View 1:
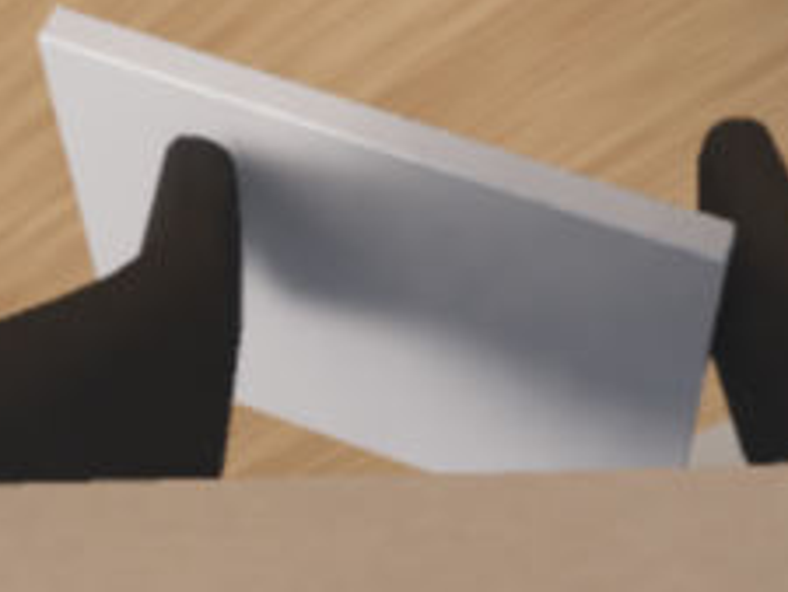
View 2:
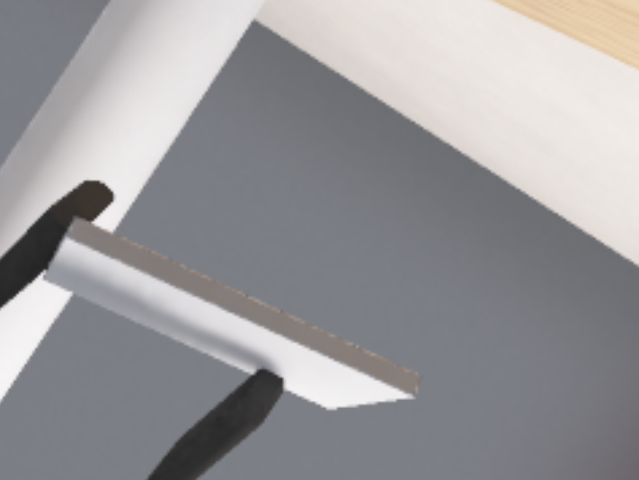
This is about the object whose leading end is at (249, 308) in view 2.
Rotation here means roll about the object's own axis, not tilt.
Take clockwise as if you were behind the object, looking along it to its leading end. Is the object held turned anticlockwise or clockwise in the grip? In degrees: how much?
clockwise, 23 deg
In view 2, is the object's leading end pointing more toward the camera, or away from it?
toward
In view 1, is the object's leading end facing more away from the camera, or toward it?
away
